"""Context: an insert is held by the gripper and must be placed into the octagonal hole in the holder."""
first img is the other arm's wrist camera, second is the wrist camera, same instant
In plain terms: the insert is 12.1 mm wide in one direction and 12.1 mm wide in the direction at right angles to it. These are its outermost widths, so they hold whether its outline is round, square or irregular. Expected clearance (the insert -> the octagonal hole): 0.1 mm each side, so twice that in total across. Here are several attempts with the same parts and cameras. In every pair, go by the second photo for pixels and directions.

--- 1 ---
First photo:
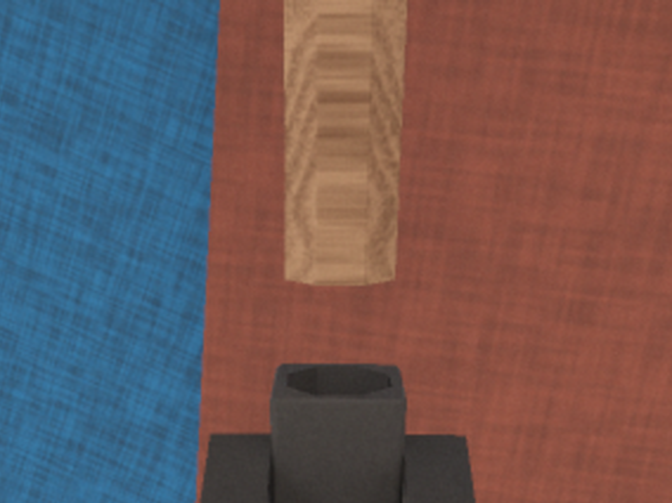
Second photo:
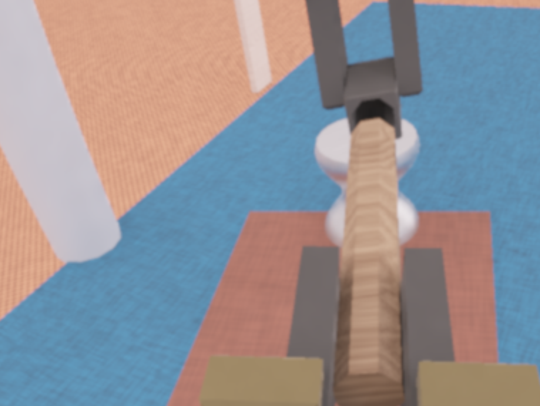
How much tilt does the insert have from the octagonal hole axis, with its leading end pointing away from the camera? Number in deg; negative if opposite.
0.1

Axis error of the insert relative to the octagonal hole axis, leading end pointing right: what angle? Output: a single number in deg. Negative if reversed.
0.0

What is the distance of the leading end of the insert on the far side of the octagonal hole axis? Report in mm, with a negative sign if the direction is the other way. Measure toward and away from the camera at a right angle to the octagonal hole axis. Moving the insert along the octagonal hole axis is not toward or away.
0.0

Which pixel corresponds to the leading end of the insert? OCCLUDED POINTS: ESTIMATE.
(373, 140)

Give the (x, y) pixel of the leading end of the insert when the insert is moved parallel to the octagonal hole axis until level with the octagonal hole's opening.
(373, 119)

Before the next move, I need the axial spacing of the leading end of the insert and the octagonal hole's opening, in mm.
12.2

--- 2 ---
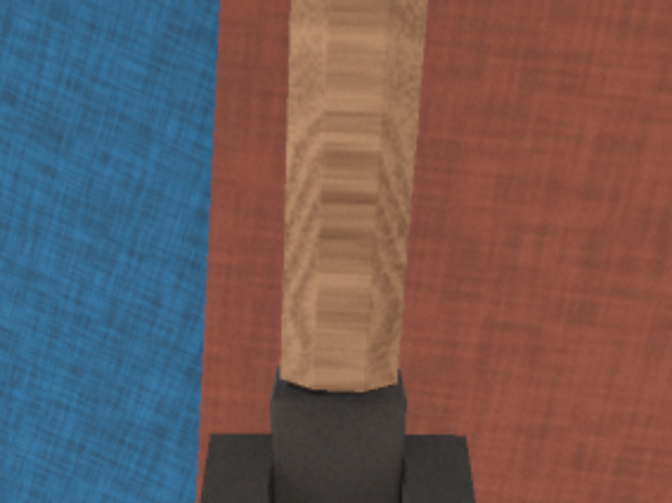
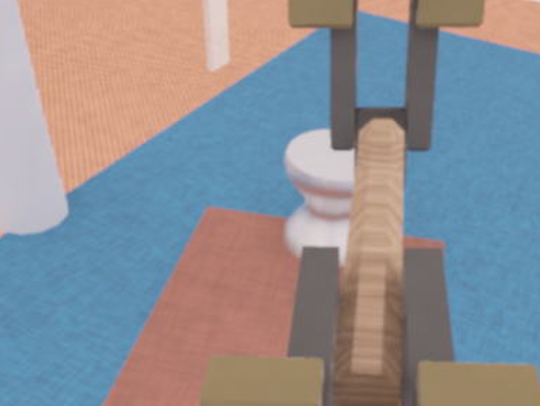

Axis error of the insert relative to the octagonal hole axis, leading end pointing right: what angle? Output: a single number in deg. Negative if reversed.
2.0

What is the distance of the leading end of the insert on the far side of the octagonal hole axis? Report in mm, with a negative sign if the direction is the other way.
-11.5

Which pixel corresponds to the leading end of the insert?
(381, 139)

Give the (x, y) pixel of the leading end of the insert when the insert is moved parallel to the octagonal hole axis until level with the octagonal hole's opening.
(381, 132)

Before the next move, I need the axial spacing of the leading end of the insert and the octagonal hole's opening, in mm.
4.0
